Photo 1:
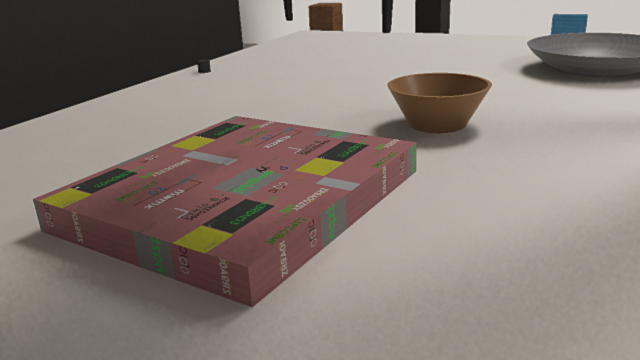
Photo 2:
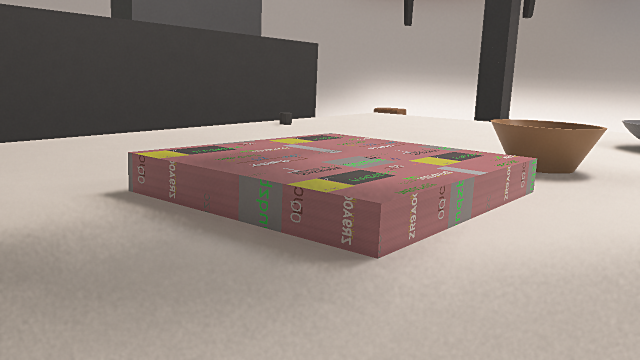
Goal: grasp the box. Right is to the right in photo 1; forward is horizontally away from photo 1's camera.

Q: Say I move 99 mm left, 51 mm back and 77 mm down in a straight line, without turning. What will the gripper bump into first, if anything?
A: Nothing
